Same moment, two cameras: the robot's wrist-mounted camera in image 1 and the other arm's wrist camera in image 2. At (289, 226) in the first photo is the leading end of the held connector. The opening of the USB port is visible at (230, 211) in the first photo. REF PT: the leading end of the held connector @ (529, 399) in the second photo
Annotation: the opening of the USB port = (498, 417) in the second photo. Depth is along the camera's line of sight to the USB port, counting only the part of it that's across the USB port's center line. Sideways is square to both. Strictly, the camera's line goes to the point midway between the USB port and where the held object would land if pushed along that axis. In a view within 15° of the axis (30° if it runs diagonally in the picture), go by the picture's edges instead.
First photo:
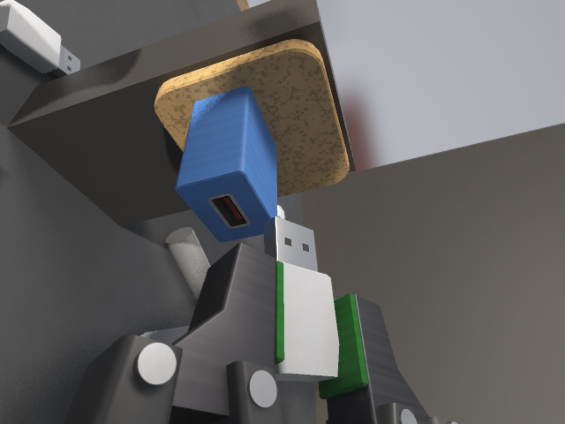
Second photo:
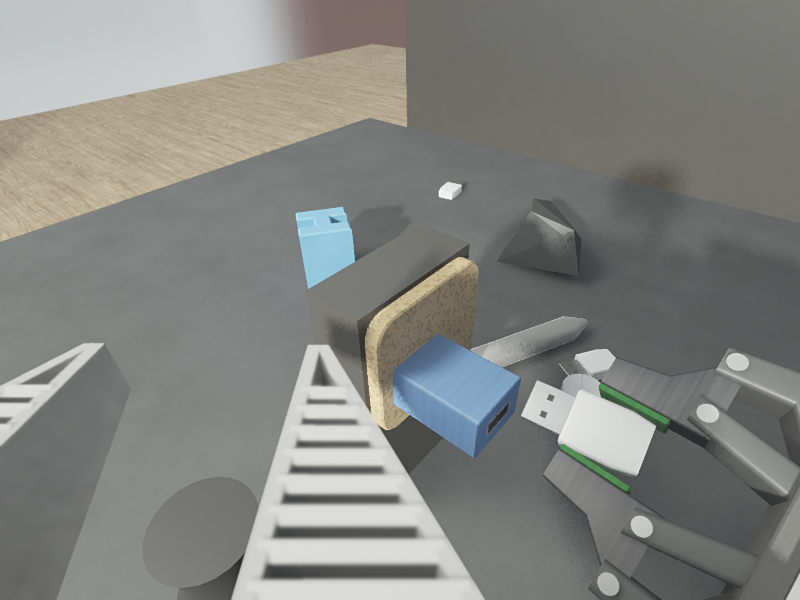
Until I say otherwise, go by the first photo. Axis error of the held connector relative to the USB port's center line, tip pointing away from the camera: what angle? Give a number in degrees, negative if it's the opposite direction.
-6
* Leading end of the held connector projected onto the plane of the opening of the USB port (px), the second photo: (503, 384)
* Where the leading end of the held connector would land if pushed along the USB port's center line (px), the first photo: (287, 198)
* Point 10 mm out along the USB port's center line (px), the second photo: (525, 434)
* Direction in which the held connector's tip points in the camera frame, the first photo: [-0.05, -0.84, 0.54]
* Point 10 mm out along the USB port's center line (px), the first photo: (227, 243)
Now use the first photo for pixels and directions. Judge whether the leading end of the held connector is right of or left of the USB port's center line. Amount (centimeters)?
Right, 1.48 cm
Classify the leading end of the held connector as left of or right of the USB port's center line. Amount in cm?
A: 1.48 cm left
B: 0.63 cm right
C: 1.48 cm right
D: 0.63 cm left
C
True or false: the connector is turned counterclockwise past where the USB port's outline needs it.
True
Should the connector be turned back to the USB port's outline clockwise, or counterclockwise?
clockwise
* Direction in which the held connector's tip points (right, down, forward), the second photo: [-0.82, -0.33, 0.46]
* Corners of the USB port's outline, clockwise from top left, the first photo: (210, 199), (228, 195), (247, 223), (231, 226)
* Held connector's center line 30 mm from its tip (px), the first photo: (298, 362)
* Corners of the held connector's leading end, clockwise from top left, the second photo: (536, 379), (537, 383), (521, 418), (520, 416)
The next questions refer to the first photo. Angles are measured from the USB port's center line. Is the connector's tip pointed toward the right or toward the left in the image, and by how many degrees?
Toward the left, 2°
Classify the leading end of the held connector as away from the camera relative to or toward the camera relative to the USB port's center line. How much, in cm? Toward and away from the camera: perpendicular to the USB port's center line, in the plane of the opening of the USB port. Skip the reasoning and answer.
Toward, 0.61 cm
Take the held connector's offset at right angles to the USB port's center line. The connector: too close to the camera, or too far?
Too close
